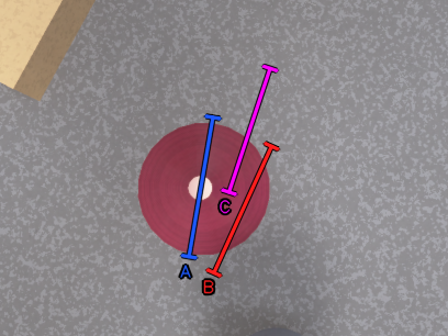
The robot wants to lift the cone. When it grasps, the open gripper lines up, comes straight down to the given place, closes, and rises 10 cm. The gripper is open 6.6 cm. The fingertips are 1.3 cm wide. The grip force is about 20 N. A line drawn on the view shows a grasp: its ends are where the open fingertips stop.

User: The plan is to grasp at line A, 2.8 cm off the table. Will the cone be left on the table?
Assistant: Yes
